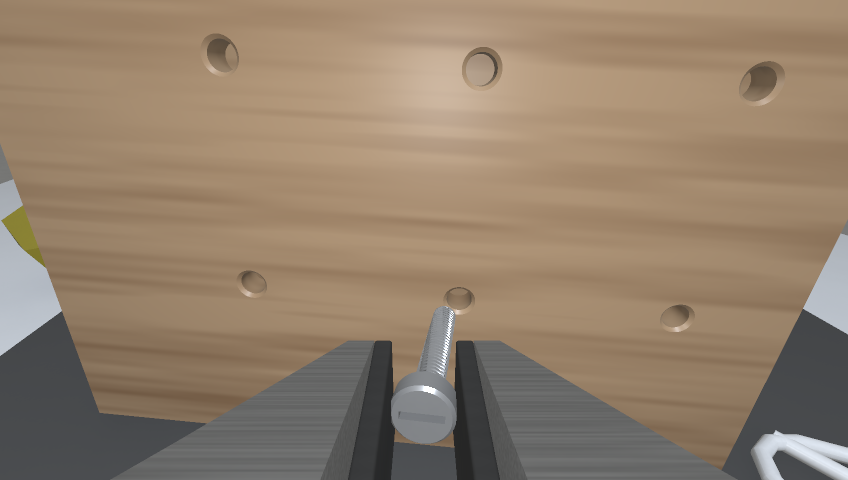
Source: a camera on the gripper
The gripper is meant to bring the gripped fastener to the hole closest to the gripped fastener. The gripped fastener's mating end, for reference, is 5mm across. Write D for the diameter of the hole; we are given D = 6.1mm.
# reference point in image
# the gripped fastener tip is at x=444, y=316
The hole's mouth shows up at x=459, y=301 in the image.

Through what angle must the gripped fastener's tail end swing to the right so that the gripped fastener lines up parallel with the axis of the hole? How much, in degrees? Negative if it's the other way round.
4
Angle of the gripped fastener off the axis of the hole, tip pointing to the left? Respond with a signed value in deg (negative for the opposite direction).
-4
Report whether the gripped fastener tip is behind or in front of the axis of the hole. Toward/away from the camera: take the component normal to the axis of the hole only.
in front
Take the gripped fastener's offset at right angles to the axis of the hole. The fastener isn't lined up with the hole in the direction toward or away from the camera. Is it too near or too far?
Too near
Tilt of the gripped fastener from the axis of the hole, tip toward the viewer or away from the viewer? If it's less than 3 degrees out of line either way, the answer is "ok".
away
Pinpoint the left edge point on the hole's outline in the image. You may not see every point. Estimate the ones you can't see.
x=446, y=300
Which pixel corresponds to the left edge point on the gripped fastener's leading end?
x=433, y=315
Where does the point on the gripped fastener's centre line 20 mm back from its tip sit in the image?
x=432, y=368
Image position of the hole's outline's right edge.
x=471, y=301
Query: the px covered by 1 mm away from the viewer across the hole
3.6
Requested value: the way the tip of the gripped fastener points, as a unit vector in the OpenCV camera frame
[0.15, -0.25, 0.96]
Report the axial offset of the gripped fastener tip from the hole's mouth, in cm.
1.0
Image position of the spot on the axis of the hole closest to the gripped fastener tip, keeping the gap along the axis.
x=459, y=325
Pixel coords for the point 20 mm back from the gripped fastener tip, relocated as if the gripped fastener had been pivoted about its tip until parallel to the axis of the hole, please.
x=441, y=383
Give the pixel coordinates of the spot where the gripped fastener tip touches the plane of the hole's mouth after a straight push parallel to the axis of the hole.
x=445, y=292
